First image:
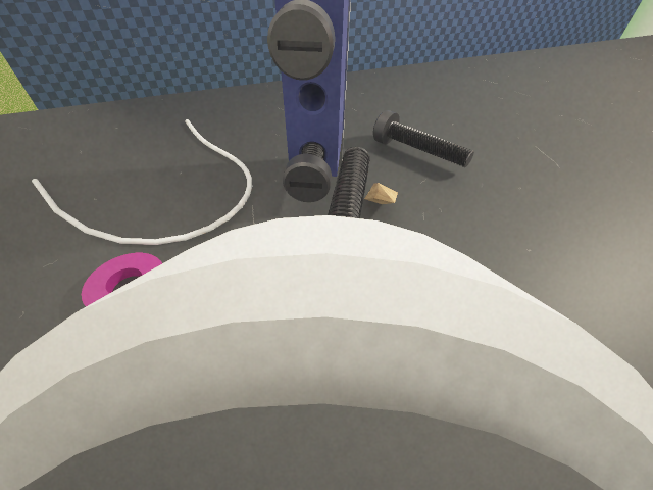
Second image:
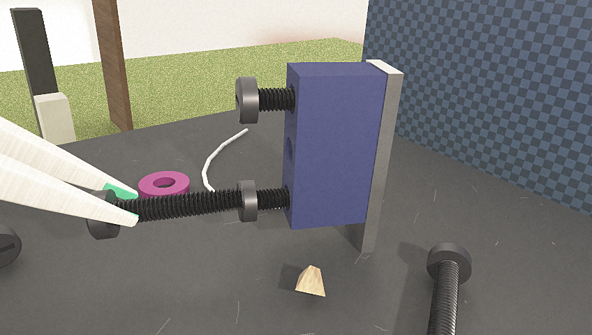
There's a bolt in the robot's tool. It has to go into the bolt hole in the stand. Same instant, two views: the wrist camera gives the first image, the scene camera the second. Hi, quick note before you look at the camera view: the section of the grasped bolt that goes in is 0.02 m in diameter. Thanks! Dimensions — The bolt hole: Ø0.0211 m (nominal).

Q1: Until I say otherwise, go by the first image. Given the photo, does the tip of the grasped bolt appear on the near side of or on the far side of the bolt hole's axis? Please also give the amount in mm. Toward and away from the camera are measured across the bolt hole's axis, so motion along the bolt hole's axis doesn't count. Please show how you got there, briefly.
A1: The first image: tip at (356,157), bolt hole at (311,99)
The second image: tip at (244,198), bolt hole at (289,151)
Let g be the gap along the axis, d the offset away from the first image's camera, and s the offset to the right in the first image
s ≈ 40.3 mm
In the first image it looks 25.5 mm out along the axis: 0.4 g + 0.9 d - 0.17 s = 25.5
In the second image it looks 38.1 mm out along the axis: 0.98 g + 0.12 d - 0.19 s = 38.1
Solving: g = 44.7 mm, d = 16.1 mm
Answer: 16.1 mm to the far side
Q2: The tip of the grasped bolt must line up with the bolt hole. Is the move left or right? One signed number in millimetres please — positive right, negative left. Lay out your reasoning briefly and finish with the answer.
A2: Tip at (356,157), bolt hole at (311,99)
Gap along the axis ≈ 44.8 mm
Pushed straight in, it lands at (358,127)
Its miss has a component of 51.0 px right
Scale that way ≈ 1.27 px/mm
Offset = 51.0 / 1.27 = 40.2 mm
Answer: -40.2
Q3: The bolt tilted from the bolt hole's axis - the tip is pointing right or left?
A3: Right
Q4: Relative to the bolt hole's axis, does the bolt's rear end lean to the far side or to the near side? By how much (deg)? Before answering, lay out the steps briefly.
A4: Tip at (356,157)
50 mm back along its center line: (345,207)
If it were straight, that would be at (354,201)
The difference has a component of 7.1 px to the far side
At about 1.27 px/mm, that's 7.1 / 1.27 = 5.6 mm
Its rear end leans asin(5.6 / 50) = 6° that way, so its tip points to the near side
Answer: 6° to the far side
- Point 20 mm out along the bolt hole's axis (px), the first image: (308,110)
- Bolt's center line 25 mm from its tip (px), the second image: (212,201)
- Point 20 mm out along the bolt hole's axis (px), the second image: (266,152)
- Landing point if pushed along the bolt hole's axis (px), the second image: (298,193)
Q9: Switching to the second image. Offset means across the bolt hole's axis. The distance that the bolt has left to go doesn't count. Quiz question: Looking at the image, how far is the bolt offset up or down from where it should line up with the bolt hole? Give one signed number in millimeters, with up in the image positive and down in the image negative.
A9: -36.6 mm
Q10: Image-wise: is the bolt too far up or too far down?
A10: Too far down
